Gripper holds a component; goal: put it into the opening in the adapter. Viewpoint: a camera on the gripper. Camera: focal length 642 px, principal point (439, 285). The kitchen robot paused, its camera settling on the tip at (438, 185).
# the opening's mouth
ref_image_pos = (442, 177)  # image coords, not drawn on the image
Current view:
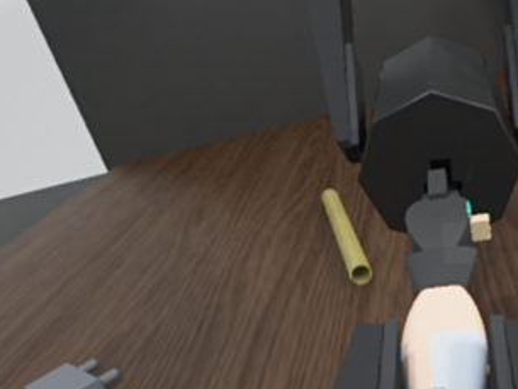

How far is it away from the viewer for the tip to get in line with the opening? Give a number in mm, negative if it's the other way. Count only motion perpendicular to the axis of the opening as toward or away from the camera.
2
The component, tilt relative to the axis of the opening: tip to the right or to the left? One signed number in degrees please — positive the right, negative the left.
0.0
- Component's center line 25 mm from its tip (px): (440, 236)
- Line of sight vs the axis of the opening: 24.8 deg
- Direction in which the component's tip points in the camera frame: [-0.02, -0.56, 0.83]
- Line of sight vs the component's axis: 25.5 deg
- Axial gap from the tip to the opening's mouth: 8 mm
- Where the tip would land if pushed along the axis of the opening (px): (438, 171)
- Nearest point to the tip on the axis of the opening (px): (442, 191)
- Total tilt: 0.0 deg
